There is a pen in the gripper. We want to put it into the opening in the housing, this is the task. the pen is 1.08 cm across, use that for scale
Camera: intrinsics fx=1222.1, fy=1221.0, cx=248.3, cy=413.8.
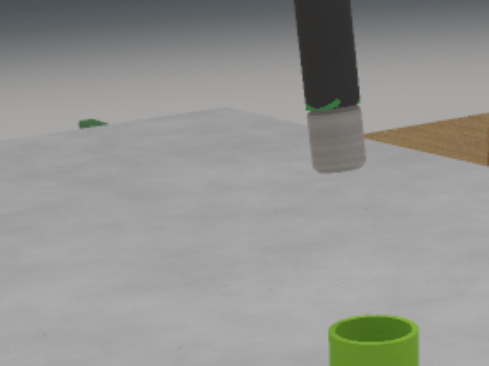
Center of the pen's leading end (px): (339, 169)
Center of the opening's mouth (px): (373, 329)
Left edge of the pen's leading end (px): (318, 172)
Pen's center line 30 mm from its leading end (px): (323, 13)
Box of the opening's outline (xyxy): [335, 316, 411, 342]
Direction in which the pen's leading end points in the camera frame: [0.13, 0.94, 0.31]
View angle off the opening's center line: 70.7°
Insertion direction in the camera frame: [0.06, 0.92, 0.39]
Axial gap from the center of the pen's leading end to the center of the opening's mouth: 3.2 cm
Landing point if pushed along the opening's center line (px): (344, 322)
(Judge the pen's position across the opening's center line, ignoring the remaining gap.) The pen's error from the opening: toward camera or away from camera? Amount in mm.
Away from camera, 5 mm.
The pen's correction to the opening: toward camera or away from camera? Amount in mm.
Toward camera, 5 mm.
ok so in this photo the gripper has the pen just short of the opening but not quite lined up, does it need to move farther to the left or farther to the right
farther to the right
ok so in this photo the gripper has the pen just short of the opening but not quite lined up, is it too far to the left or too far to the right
too far to the left
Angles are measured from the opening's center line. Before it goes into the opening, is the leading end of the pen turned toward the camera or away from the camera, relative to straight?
toward
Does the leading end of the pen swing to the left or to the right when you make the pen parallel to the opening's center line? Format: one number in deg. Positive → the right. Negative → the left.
-4.5
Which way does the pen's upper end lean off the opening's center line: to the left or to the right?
Left
